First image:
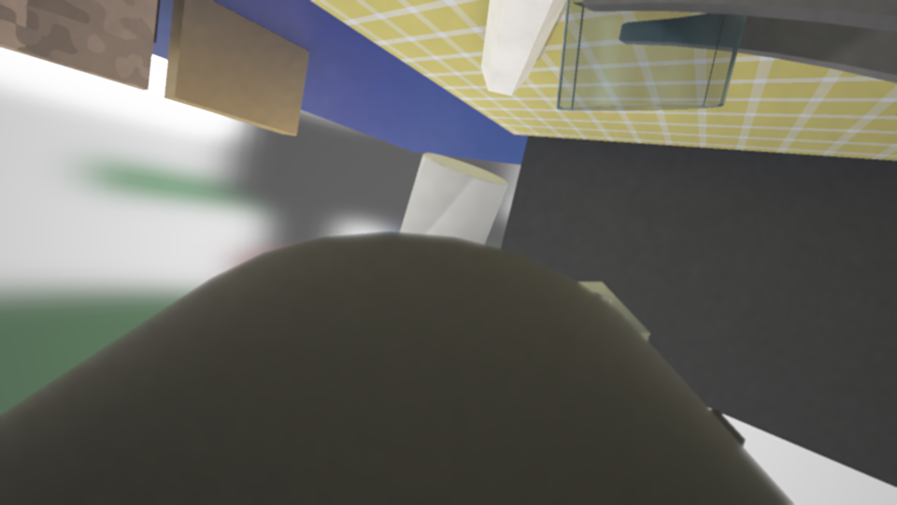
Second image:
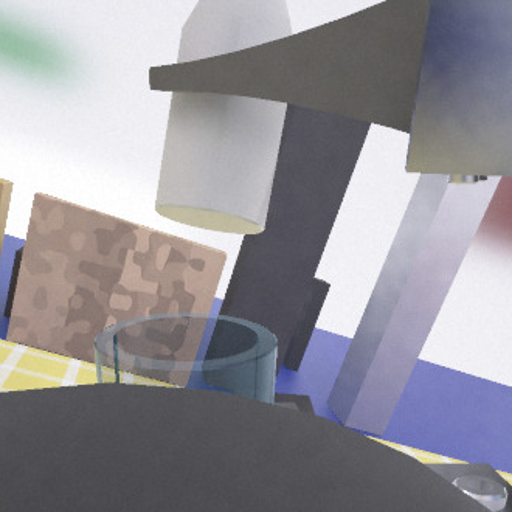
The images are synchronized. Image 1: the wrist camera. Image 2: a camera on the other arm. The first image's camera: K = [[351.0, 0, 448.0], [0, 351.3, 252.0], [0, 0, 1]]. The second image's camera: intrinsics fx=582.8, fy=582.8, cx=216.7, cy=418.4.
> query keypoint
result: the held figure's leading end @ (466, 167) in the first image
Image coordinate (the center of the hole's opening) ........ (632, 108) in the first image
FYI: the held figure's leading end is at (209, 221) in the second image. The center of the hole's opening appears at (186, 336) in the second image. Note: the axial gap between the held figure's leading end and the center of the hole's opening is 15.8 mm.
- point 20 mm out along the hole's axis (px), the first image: (618, 193)
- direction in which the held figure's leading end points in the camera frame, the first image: [0.32, -0.88, -0.34]
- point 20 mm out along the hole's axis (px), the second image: (185, 226)
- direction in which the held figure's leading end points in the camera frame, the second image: [-0.17, 0.97, 0.16]
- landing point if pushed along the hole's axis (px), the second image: (208, 286)
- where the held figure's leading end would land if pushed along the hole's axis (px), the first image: (467, 111)

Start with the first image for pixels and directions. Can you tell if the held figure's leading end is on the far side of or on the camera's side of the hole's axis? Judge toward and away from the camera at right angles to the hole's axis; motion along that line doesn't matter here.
far side

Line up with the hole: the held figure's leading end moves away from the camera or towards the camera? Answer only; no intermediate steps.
towards

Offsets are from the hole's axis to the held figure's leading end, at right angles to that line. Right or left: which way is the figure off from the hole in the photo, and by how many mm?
Left, 41 mm

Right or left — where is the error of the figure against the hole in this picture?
Left

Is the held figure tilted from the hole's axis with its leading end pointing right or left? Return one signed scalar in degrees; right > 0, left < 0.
18

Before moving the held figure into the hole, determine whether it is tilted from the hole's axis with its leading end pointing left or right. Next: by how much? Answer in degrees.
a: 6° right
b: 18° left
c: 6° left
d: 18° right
d

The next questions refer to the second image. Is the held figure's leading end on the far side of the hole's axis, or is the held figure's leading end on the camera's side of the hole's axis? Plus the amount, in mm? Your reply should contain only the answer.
42 mm to the far side

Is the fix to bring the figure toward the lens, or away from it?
Toward the lens, 42 mm.

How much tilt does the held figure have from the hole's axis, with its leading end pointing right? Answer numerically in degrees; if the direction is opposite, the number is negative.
-10

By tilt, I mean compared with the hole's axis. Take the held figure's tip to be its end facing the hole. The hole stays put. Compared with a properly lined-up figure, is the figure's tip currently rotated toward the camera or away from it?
The tip is rotated 16° toward the camera.
